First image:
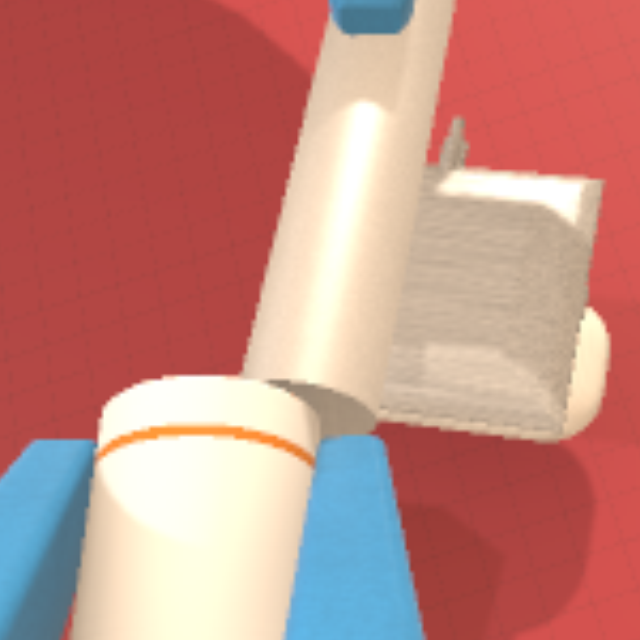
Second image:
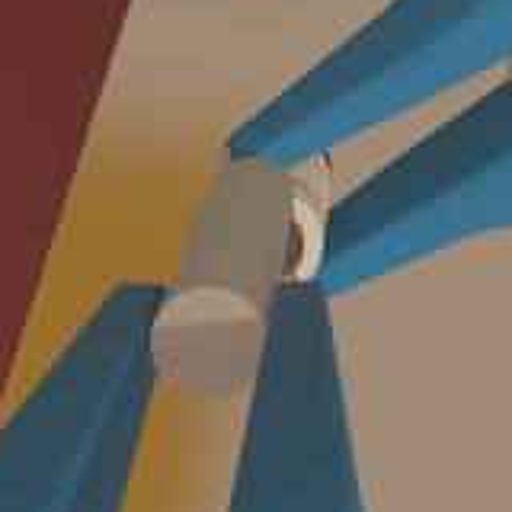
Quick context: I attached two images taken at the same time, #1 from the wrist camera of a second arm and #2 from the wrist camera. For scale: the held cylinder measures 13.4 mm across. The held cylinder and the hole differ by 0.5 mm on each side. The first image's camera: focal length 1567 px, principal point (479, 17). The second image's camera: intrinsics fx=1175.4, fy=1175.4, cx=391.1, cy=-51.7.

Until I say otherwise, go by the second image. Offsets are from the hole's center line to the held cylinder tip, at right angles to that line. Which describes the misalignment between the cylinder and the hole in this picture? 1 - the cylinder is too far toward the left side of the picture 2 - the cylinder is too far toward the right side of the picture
1
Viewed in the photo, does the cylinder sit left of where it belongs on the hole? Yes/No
Yes
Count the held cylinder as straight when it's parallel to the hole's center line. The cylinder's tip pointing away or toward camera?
away
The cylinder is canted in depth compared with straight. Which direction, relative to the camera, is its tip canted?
Away from the camera
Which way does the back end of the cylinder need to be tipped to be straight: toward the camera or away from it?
The back end needs to be tipped away from the camera.
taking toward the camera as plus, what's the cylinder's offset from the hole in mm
+8.1 mm
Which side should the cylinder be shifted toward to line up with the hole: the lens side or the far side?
the far side
